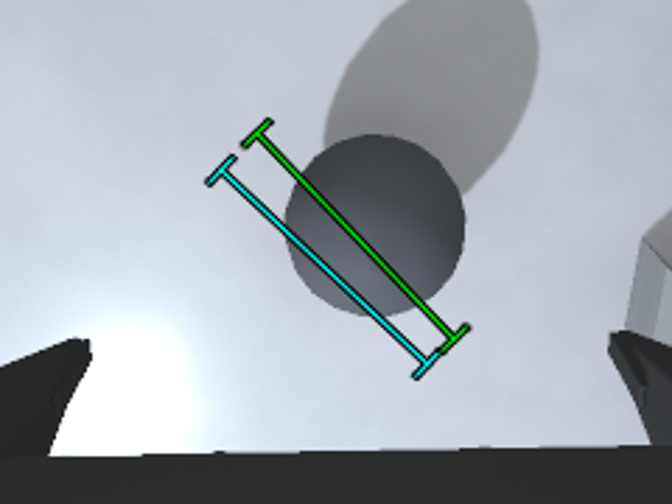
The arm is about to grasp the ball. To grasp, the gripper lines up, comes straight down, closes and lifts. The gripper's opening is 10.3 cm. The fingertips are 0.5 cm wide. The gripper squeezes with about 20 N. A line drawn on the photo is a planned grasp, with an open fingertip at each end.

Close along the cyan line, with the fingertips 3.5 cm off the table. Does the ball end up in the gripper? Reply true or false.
false
